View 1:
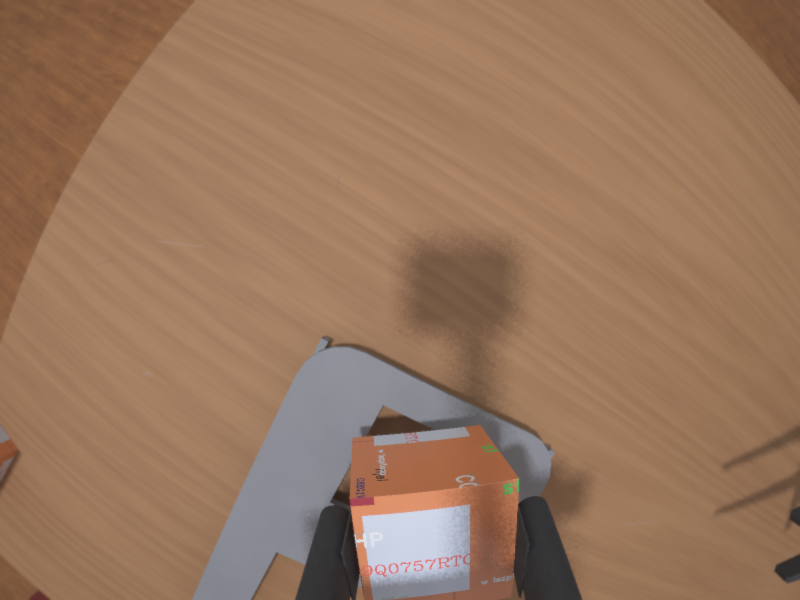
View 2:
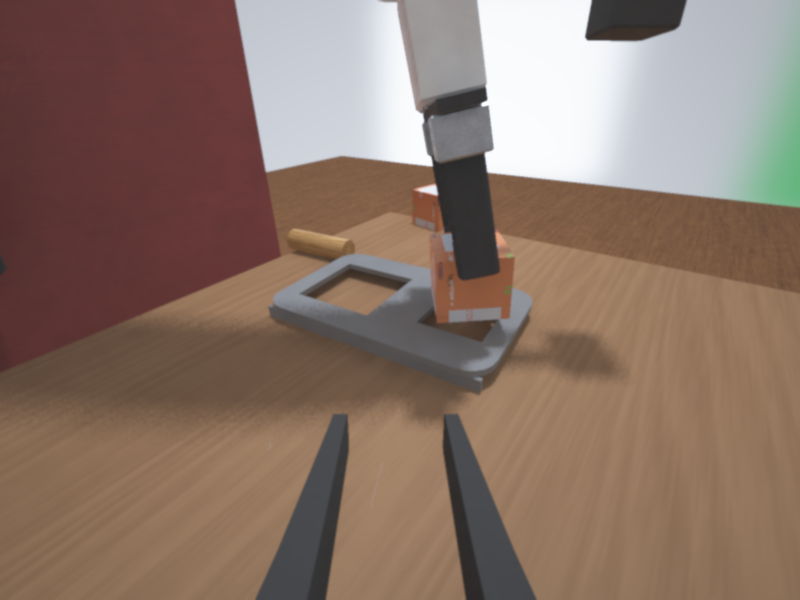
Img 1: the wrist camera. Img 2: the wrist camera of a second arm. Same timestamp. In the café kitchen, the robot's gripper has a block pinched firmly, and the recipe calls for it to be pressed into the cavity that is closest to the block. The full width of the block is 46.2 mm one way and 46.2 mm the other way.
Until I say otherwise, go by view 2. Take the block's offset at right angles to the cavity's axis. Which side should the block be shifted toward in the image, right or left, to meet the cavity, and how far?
Left, 3.1 mm

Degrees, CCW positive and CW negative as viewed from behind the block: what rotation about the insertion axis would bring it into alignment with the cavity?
-32°

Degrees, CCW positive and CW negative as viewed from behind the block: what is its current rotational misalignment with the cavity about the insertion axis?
32°

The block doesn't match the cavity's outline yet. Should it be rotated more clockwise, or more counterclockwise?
It should be rotated more clockwise.

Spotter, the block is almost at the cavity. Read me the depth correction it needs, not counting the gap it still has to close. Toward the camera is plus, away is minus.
-2.9 mm

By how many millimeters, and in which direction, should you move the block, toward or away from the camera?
2.9 mm away from the camera

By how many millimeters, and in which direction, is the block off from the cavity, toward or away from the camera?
2.9 mm toward the camera

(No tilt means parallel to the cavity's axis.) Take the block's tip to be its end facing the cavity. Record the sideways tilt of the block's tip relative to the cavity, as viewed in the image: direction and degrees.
Right, 3°

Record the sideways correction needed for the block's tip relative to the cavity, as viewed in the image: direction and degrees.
Left, 3°

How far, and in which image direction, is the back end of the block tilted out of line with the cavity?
3° to the left
